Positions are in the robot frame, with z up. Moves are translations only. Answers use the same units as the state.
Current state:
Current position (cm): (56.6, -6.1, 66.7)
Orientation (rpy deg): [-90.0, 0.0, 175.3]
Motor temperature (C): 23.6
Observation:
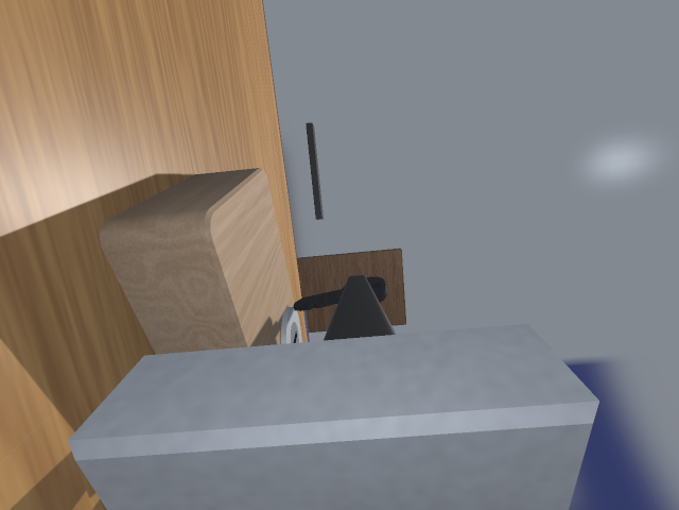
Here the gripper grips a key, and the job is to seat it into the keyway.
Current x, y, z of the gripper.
(56.6, -6.1, 66.7)
